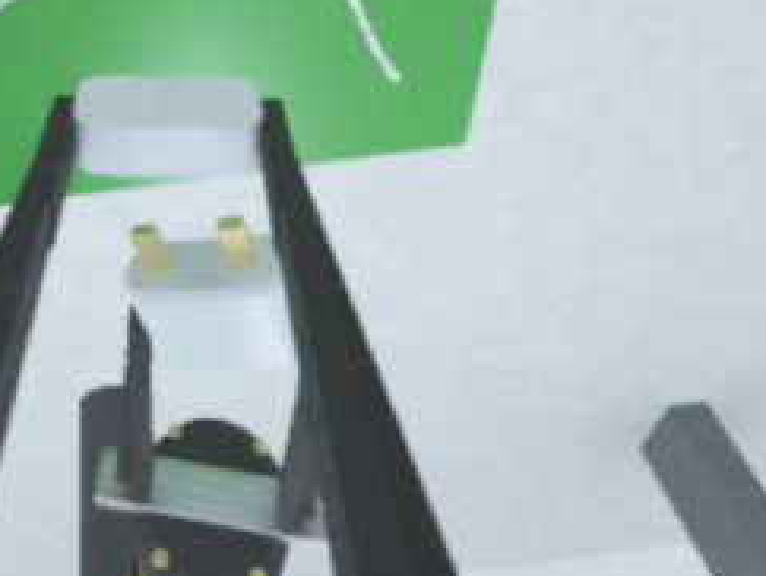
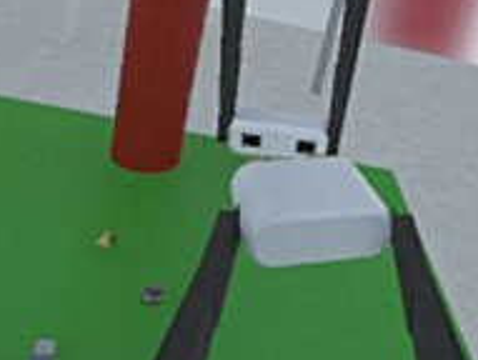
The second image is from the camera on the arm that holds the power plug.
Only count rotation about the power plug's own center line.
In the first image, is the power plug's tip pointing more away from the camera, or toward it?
toward
